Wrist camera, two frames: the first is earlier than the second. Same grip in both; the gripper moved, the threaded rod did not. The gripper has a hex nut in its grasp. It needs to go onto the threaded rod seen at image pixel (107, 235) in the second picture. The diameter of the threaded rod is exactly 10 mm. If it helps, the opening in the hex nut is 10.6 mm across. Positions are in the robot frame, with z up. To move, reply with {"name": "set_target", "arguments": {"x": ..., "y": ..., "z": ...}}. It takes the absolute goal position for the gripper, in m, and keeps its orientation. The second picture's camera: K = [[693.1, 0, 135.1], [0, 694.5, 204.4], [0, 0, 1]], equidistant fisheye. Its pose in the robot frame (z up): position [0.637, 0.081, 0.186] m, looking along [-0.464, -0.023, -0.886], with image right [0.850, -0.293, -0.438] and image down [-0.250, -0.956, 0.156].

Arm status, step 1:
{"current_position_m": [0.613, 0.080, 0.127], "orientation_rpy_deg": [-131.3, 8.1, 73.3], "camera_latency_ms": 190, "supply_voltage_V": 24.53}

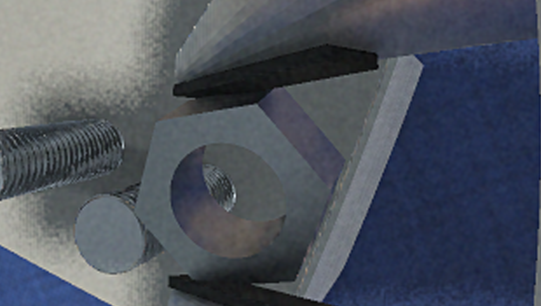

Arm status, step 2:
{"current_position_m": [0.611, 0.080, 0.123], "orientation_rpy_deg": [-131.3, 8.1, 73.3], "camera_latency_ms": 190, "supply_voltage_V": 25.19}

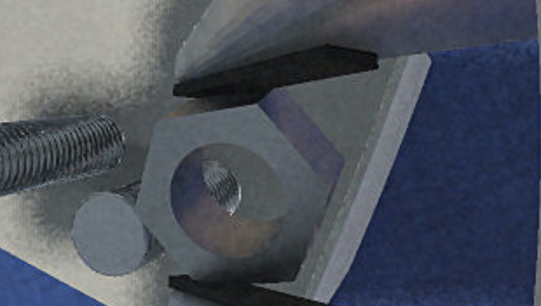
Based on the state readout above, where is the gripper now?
[0.611, 0.080, 0.123]

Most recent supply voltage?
25.19 V

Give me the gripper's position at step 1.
[0.613, 0.080, 0.127]
